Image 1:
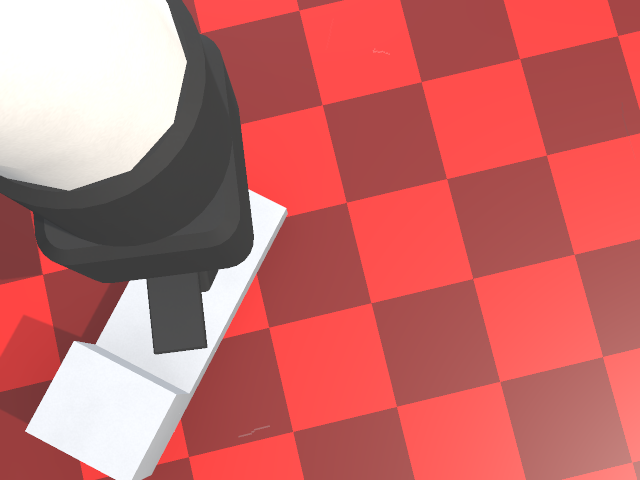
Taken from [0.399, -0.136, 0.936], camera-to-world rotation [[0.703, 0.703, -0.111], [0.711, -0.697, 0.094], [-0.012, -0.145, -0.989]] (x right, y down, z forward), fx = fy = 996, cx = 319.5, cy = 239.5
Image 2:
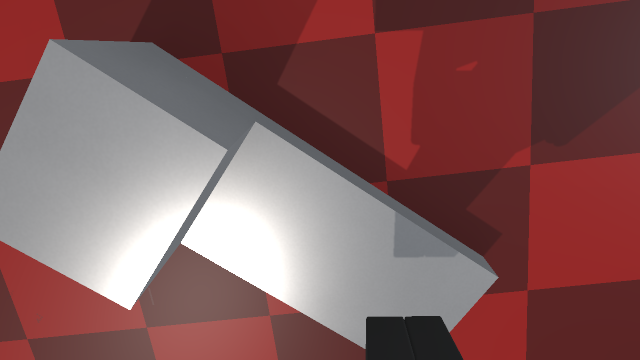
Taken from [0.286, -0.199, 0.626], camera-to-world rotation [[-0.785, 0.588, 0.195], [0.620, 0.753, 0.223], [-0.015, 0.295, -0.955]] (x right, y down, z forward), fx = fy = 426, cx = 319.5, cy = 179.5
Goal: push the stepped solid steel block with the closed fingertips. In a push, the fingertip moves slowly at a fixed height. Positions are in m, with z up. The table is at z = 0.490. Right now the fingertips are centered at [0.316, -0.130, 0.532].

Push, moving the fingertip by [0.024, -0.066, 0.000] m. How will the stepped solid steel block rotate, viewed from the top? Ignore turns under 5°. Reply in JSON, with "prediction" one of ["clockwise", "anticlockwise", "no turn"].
{"prediction": "no turn"}
